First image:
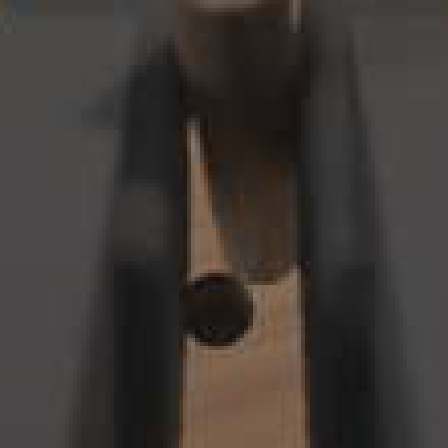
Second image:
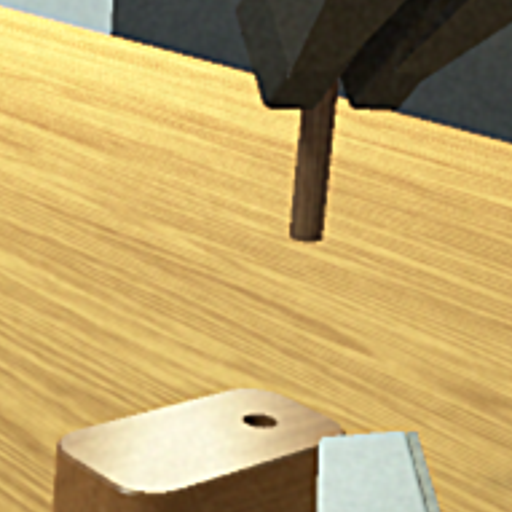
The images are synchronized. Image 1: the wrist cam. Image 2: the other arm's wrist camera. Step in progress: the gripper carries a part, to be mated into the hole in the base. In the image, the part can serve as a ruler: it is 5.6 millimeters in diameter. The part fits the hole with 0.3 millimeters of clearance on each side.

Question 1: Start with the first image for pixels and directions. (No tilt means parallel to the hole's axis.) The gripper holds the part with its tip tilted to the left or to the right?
The tip is tilted to the right.
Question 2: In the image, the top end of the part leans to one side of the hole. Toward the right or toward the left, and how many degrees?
Toward the left, 2°
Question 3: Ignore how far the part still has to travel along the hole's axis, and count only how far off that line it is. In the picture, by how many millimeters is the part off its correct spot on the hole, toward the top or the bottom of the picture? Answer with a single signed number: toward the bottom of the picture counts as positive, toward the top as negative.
+2.2 mm
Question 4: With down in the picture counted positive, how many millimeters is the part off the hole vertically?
2.2 mm
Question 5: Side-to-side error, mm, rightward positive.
3.4 mm
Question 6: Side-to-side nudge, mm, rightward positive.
-3.4 mm
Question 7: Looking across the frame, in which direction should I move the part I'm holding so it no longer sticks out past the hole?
To the left.
